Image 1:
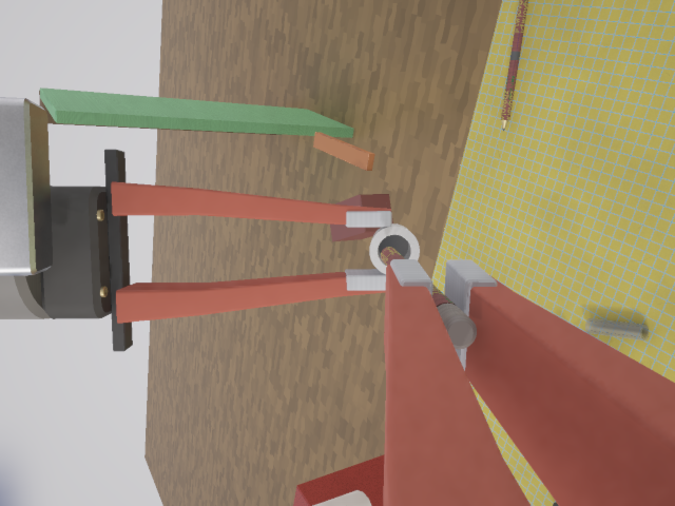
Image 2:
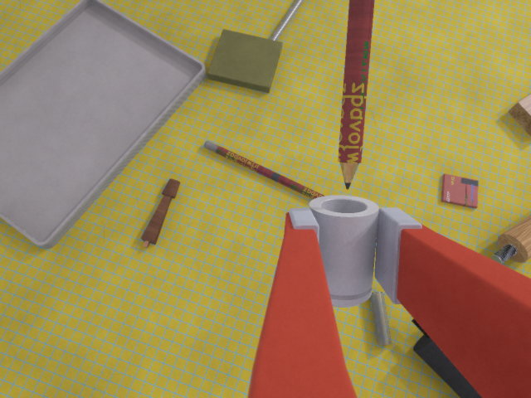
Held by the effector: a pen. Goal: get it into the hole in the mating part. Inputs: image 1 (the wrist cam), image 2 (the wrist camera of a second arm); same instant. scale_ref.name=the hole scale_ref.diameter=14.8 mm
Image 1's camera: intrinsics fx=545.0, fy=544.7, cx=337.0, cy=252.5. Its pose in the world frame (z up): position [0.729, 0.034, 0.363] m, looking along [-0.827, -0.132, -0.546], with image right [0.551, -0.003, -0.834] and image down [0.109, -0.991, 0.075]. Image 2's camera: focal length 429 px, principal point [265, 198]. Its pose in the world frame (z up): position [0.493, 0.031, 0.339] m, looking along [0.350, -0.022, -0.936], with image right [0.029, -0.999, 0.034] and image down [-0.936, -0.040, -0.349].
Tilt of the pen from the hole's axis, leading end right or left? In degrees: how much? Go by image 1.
left, 6°

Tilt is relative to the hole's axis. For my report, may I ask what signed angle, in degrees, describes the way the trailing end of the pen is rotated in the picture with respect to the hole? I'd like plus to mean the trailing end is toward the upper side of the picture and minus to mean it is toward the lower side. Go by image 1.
-2°

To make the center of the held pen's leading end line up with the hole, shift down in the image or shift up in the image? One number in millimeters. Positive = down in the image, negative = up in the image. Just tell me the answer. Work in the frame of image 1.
-0.2

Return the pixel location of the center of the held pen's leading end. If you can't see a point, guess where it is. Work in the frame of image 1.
[386, 252]

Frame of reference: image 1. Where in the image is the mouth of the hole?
[394, 251]

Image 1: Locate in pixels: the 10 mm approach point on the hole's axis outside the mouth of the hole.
[394, 253]

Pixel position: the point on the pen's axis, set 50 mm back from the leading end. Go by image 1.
[403, 270]

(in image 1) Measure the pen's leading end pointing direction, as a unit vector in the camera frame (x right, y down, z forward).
[-0.02, -0.13, 0.99]

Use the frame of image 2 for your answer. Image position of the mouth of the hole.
[343, 205]

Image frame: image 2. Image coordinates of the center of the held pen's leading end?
[347, 189]

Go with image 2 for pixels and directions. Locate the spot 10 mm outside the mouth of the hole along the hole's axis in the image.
[345, 175]

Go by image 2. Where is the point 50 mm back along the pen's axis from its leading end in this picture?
[360, 19]

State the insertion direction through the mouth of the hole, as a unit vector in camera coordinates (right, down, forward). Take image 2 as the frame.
[0.00, 0.95, 0.30]

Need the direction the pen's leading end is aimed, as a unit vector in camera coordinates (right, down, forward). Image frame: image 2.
[-0.04, 0.98, 0.20]

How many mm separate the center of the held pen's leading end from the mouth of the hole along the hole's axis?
6.5 mm

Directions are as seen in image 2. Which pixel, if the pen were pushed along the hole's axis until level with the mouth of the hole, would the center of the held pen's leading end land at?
[346, 208]

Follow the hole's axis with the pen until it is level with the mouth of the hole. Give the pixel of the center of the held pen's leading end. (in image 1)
[386, 251]
